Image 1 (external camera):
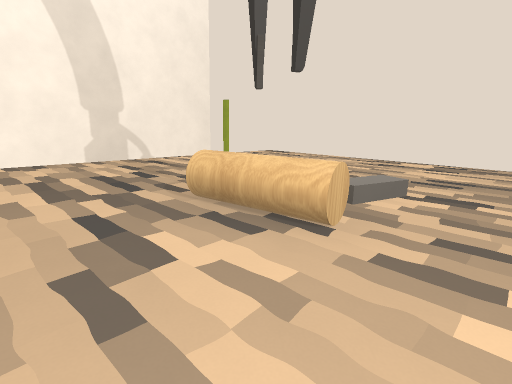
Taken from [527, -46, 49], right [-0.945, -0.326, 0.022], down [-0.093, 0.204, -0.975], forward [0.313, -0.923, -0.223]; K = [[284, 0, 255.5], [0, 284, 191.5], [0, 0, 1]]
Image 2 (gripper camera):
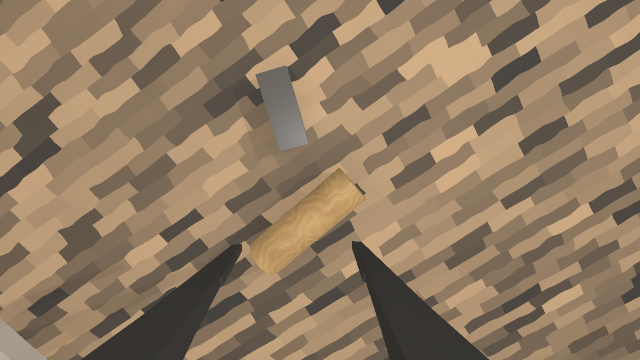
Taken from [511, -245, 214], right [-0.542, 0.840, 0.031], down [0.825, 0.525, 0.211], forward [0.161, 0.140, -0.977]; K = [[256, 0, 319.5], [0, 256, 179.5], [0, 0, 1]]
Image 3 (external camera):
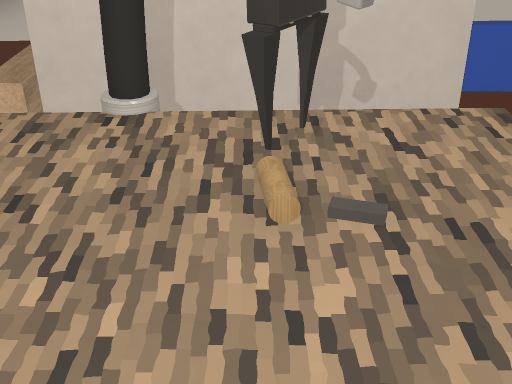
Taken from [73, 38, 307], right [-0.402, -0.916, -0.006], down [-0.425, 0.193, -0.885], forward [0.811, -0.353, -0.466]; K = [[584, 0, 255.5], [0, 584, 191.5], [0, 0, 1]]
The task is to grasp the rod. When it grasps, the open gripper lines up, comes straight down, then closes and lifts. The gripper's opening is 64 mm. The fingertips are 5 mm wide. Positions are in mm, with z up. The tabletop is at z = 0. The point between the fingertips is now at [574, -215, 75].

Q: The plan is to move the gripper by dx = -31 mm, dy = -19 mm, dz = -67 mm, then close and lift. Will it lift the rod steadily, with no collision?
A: No

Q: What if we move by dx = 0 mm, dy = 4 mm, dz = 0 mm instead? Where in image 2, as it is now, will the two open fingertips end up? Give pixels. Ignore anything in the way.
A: [248, 250] and [357, 247]

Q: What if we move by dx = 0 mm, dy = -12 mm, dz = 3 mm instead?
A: [222, 239] and [335, 236]
